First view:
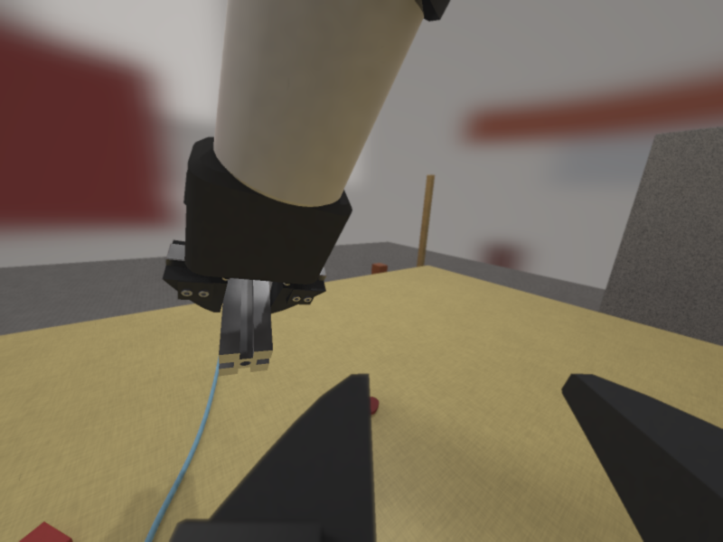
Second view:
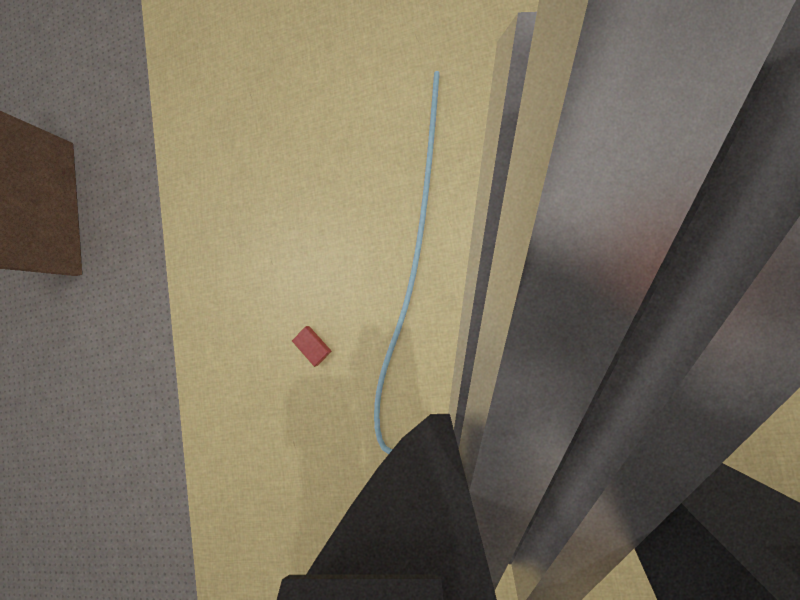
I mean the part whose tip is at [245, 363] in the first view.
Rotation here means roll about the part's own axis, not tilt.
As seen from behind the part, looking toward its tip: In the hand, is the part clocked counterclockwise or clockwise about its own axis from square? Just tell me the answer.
Clockwise

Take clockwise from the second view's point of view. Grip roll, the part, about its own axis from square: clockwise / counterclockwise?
Clockwise

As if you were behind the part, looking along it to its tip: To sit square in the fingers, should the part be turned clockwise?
No

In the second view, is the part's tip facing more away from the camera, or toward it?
Away
